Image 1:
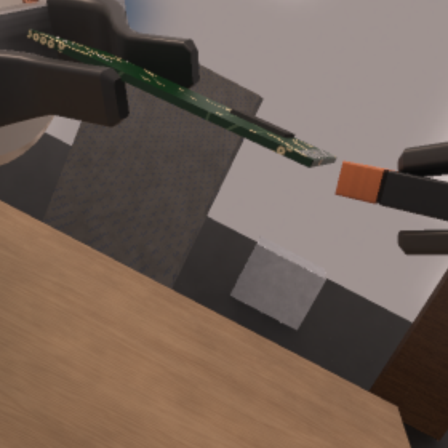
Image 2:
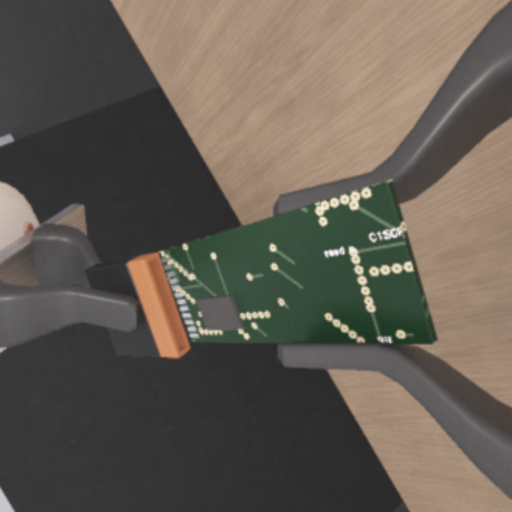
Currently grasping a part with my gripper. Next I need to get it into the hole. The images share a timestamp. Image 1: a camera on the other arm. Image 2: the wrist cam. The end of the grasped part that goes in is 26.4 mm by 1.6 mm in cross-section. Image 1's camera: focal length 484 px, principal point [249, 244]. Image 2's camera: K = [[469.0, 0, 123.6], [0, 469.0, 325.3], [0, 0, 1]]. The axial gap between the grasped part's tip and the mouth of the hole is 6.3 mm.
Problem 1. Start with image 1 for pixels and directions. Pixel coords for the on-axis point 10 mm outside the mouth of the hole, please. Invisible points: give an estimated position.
[310, 168]
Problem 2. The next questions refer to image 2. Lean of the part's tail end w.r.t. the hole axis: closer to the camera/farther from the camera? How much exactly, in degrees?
14° closer
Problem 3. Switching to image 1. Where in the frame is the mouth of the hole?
[357, 178]
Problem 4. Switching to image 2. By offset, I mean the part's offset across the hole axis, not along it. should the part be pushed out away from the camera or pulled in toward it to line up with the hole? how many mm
pushed out away from the camera, 3 mm
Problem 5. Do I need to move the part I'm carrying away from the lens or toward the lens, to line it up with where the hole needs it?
I need to move it away from the lens.
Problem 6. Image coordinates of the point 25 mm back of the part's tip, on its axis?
[240, 288]
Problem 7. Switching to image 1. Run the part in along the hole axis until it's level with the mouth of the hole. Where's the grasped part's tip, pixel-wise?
[356, 168]
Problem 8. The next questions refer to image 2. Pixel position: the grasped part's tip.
[177, 297]
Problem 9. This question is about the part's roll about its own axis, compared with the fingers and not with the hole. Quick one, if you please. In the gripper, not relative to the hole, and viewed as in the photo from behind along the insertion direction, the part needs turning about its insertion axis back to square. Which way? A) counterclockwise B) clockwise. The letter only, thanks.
B
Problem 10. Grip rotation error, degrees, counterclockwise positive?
+23°
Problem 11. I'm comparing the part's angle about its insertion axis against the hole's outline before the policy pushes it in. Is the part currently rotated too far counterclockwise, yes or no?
No.
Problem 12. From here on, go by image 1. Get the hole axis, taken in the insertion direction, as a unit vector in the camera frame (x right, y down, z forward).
[0.89, 0.26, -0.37]
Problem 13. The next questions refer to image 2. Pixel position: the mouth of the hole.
[168, 306]
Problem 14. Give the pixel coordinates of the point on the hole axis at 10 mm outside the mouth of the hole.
[195, 304]
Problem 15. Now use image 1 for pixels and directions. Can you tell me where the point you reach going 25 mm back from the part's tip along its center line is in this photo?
[217, 112]
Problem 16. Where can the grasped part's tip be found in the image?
[325, 161]
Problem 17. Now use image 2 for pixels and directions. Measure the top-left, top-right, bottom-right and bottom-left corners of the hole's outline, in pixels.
[148, 262], [156, 257], [186, 346], [180, 352]
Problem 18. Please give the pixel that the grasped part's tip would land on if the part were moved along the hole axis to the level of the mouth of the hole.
[160, 298]
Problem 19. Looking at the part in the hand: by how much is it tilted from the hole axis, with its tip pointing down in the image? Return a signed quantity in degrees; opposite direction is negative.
2
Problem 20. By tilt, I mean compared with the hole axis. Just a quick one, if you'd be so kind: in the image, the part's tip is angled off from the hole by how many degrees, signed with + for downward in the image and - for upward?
+2°
